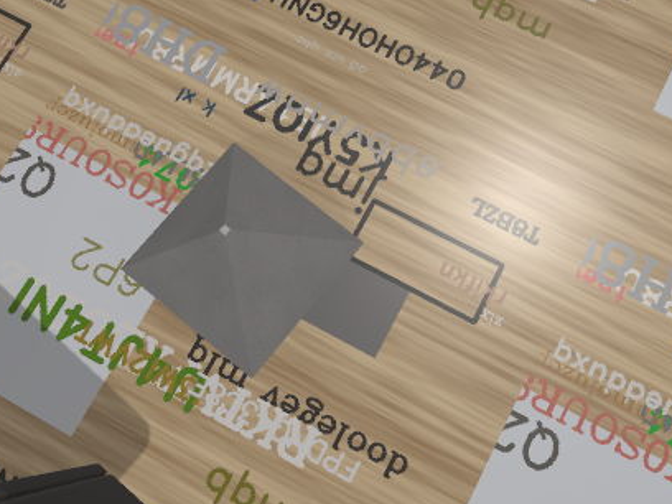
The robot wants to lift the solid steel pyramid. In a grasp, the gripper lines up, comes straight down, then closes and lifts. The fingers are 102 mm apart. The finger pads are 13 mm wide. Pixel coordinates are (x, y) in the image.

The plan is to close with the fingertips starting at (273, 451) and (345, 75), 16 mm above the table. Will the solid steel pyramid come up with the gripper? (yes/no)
no
